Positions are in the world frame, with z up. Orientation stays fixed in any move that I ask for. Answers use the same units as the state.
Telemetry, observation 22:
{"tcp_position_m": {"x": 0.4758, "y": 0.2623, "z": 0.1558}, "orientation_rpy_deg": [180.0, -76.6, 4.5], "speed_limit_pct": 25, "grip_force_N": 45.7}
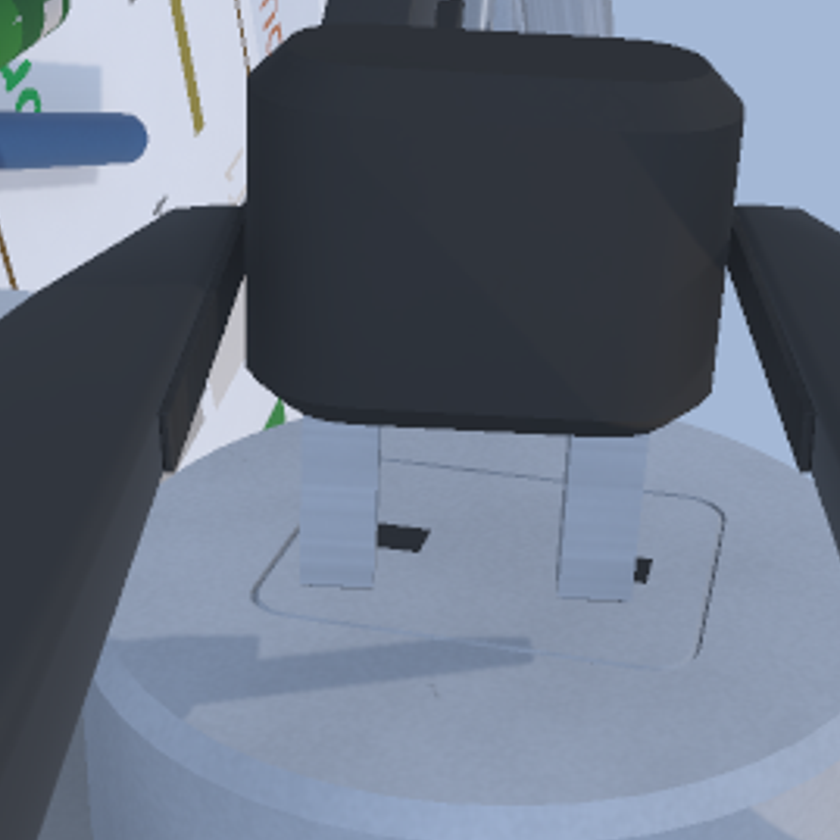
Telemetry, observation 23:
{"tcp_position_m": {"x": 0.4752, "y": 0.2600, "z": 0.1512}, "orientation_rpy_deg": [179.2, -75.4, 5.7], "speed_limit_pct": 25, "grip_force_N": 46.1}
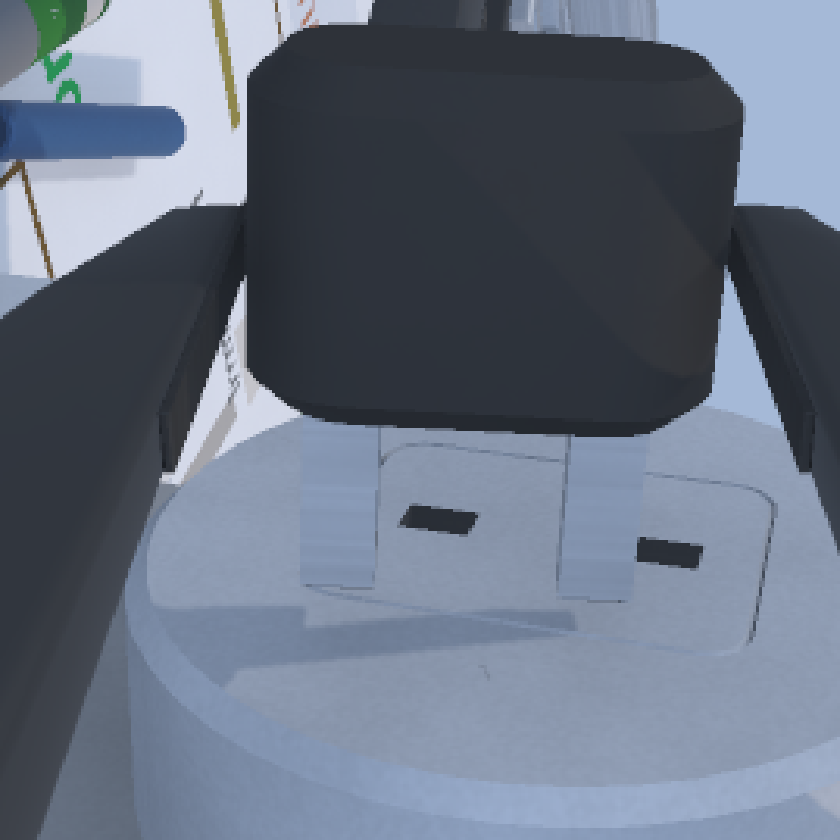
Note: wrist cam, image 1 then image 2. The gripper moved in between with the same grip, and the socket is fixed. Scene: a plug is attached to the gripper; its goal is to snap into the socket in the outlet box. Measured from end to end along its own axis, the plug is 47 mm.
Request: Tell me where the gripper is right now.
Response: {"x": 0.4752, "y": 0.2600, "z": 0.1512}
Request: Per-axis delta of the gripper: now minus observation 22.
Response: {"x": -0.0006, "y": -0.0023, "z": -0.0046}
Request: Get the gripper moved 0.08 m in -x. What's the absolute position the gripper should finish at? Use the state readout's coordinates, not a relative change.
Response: {"x": 0.3952, "y": 0.2600, "z": 0.1512}
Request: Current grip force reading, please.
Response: 46.1 N
